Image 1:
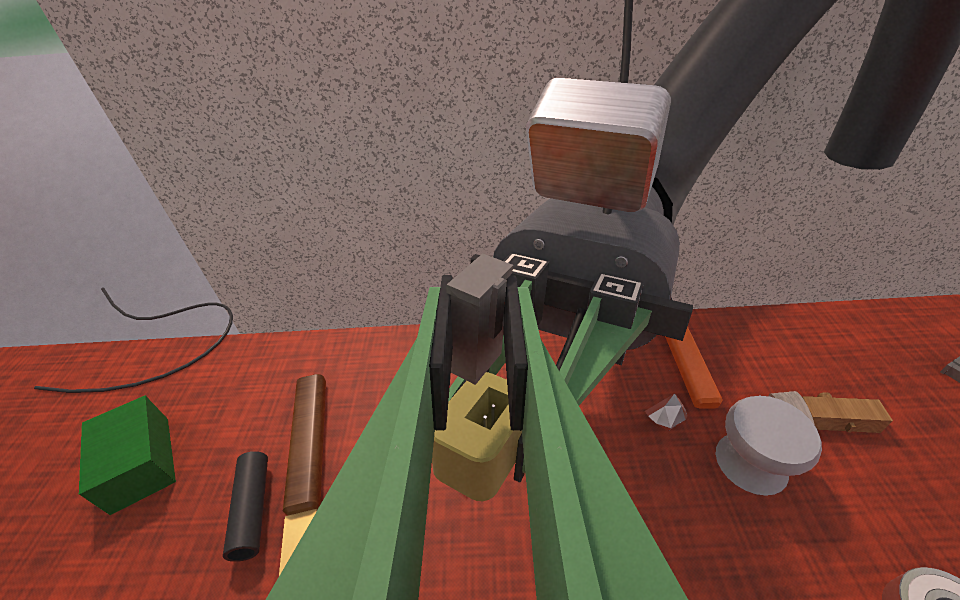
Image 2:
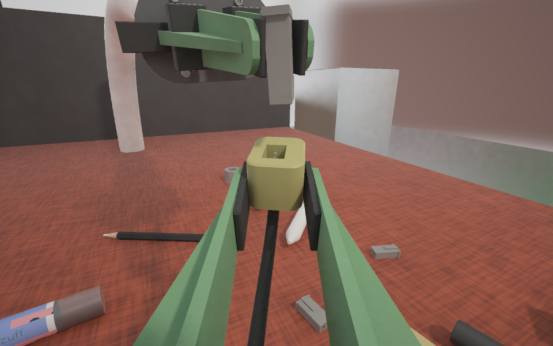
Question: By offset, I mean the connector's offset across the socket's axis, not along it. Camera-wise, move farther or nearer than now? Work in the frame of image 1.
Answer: Farther
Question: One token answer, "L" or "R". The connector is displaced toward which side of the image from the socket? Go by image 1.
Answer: L
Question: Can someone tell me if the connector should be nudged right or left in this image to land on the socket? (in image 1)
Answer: It should be nudged right.
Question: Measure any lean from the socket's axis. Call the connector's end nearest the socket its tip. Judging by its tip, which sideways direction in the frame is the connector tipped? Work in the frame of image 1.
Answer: Left
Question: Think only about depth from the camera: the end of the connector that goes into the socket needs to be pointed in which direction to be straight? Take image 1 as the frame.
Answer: Toward the camera
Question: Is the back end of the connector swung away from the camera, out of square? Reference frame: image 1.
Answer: No
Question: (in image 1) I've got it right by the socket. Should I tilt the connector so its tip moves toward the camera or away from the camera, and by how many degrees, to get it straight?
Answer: Tip toward the camera, 4°
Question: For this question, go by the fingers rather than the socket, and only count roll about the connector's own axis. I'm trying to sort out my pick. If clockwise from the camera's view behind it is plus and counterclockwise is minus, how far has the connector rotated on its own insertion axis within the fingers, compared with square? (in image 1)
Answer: 32°
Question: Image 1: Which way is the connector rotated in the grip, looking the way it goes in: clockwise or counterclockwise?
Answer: clockwise
